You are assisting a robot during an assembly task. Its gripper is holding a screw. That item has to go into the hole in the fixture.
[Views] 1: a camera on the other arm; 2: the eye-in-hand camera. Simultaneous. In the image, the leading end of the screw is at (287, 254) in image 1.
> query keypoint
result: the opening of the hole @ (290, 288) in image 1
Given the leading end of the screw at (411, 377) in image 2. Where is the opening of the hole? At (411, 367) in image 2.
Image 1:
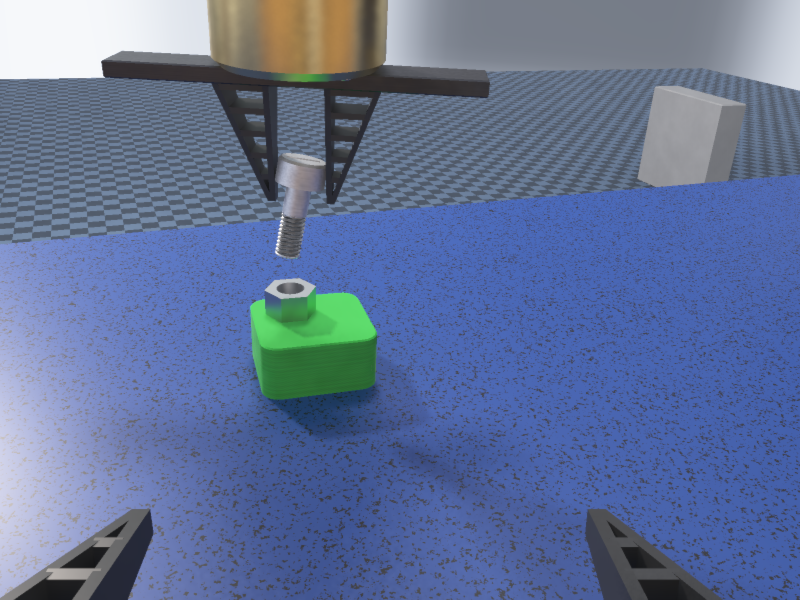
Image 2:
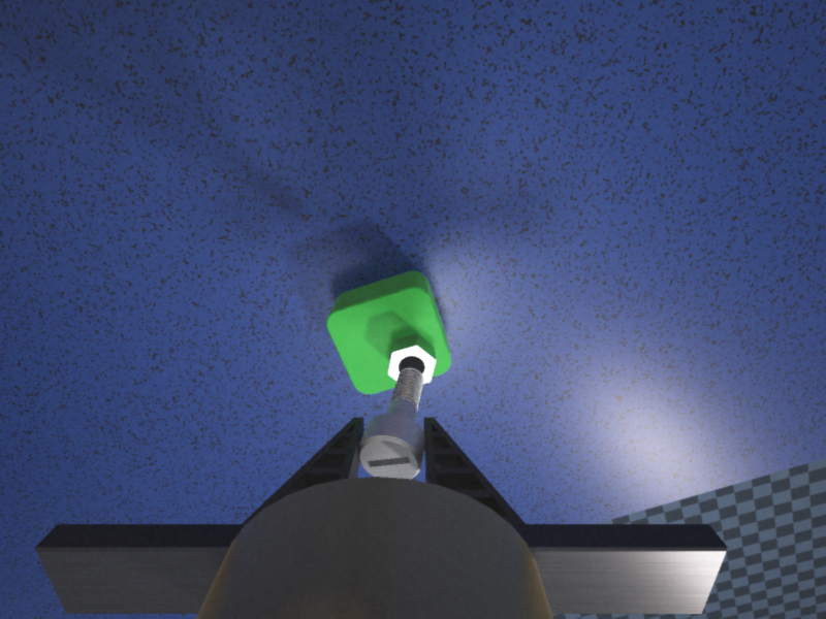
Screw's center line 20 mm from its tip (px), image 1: (295, 206)
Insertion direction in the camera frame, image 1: [-0.05, 0.90, 0.43]
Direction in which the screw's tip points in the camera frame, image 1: [-0.22, 0.92, 0.34]
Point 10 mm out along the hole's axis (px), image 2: (411, 380)
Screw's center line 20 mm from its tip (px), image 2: (401, 415)
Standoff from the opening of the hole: 17.7 mm
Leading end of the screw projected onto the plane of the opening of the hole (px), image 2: (411, 354)
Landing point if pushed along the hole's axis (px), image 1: (288, 294)
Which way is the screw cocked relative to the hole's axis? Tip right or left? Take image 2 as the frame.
Right
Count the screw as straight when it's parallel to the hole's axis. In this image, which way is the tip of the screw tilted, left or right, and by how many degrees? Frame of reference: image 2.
Right, 10 degrees
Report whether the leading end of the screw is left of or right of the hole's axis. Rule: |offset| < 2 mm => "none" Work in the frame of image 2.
none
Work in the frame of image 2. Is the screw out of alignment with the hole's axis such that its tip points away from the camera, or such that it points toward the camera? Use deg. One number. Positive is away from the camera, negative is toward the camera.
-6
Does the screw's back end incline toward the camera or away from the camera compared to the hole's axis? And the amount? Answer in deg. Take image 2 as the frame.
6° away
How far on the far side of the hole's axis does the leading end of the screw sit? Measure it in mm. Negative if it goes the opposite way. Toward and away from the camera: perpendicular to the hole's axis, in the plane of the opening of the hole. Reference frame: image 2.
-6.4
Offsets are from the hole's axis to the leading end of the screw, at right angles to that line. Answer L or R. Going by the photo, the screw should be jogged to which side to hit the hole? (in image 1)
R
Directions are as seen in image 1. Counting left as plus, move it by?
-1.0 mm
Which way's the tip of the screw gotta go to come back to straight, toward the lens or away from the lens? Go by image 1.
Away
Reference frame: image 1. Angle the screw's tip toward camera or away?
away
